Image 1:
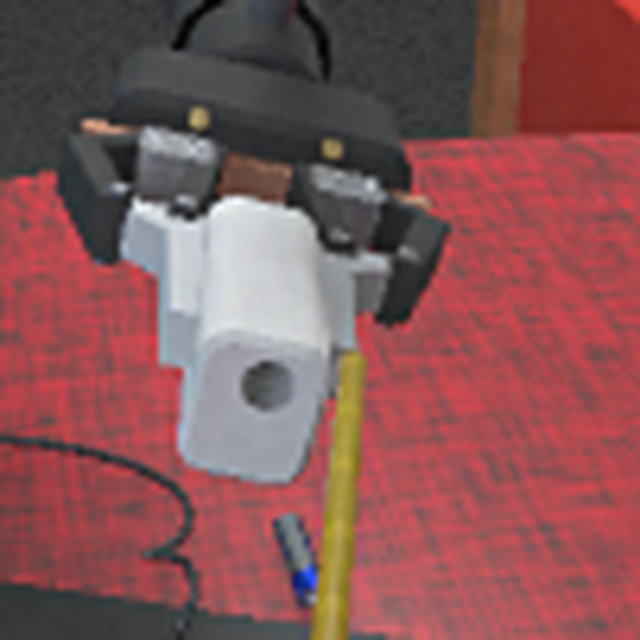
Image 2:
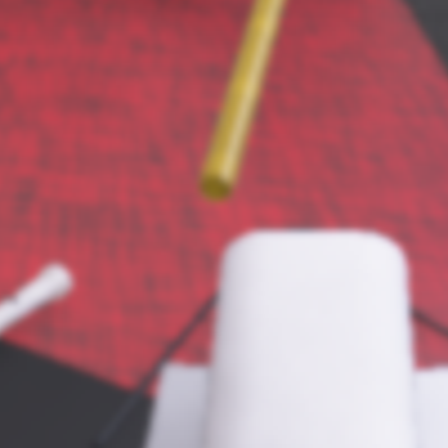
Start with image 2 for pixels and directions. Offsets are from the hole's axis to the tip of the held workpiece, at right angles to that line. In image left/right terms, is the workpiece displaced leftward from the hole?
Yes
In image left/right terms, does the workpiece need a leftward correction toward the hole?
No
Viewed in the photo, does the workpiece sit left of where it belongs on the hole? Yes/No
Yes
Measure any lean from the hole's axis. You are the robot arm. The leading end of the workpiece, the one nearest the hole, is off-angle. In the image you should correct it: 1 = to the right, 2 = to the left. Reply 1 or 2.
1
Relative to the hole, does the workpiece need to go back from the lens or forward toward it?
Back from the lens, 9.3 mm.
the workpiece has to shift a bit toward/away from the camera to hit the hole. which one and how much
away, 9.3 mm
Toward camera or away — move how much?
9.3 mm away from the camera.
